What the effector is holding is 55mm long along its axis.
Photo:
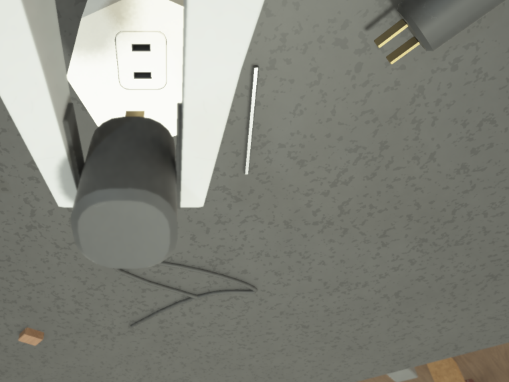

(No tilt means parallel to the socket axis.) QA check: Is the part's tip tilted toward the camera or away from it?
The tip is tilted 7° away from the camera.
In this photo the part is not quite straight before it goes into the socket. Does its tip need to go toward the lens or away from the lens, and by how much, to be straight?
Toward the lens, 7°
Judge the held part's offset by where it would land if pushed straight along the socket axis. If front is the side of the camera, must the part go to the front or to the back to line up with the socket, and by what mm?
To the back, 2.3 mm.
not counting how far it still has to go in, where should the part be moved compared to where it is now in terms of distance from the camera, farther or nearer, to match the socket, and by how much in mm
farther, 2.3 mm
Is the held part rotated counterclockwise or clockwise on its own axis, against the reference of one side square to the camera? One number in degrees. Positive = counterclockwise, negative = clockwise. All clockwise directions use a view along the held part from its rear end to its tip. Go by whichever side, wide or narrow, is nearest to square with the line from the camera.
9
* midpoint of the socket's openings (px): (141, 61)
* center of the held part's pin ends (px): (136, 129)
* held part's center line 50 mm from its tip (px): (126, 223)
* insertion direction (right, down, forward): [0.00, -0.74, 0.67]
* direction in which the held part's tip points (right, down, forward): [-0.01, -0.65, 0.76]
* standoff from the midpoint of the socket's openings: 52.3 mm
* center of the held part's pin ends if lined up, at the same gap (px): (134, 134)
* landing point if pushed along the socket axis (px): (143, 57)
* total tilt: 7°
